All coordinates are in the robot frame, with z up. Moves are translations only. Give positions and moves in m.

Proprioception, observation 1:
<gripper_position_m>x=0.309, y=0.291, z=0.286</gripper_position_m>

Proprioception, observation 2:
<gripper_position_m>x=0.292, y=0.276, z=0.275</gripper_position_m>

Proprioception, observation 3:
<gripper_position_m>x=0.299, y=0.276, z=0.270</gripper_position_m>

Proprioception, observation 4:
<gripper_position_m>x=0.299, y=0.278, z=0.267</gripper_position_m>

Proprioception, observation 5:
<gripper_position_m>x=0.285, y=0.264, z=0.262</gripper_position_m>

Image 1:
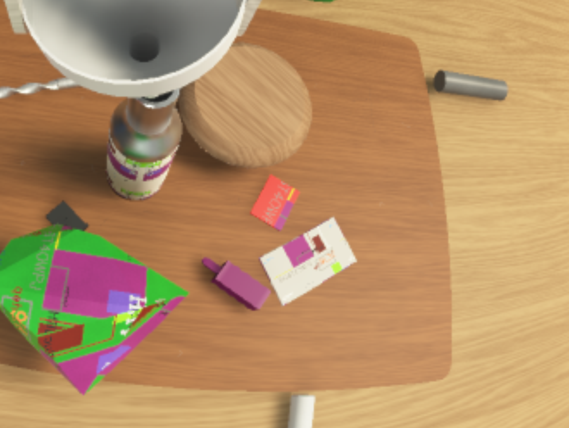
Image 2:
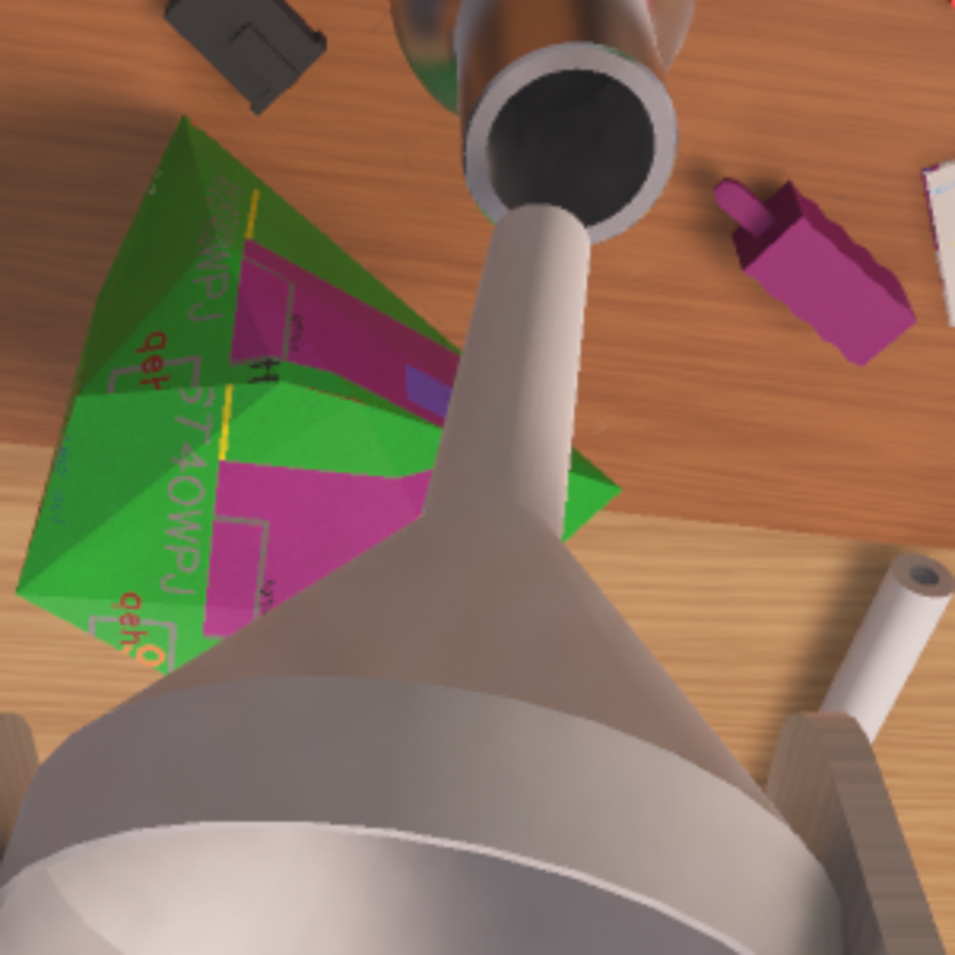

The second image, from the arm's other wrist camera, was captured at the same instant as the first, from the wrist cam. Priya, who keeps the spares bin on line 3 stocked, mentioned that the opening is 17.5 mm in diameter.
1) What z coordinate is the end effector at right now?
0.262 m
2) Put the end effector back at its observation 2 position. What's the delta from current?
x=0.007, y=0.012, z=0.013
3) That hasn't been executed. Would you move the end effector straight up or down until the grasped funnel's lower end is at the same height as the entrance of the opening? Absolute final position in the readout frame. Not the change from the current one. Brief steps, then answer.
Now at x=0.285, y=0.264, z=0.262
Move by x=0.000, y=0.000, z=-0.009
x: 0.285 + 0.000 = 0.285
y: 0.264 + 0.000 = 0.264
z: 0.262 - 0.009 = 0.253
Final answer: x=0.285, y=0.264, z=0.253
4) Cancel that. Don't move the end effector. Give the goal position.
x=0.285, y=0.264, z=0.262
